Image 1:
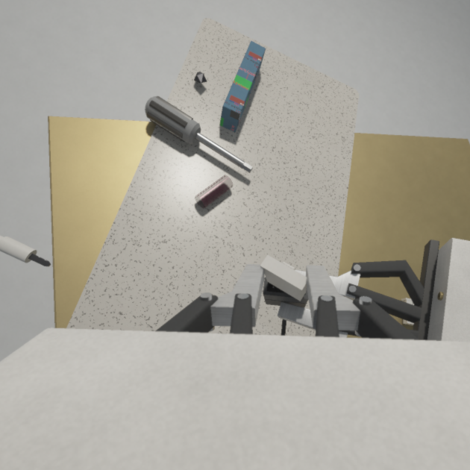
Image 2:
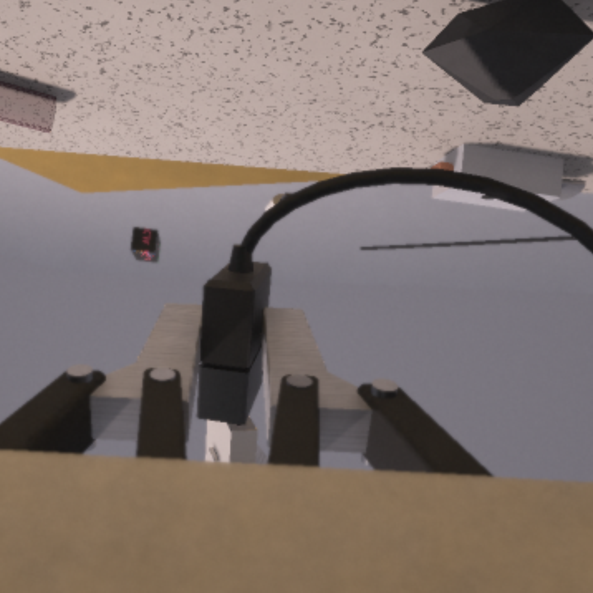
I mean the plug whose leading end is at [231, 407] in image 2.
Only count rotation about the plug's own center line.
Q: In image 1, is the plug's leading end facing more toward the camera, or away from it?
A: Away
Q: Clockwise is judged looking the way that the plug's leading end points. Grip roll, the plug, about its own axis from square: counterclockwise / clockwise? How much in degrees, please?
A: Clockwise, 31 degrees
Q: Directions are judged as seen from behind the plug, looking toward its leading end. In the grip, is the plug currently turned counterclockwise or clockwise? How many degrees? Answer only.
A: Clockwise, 31 degrees
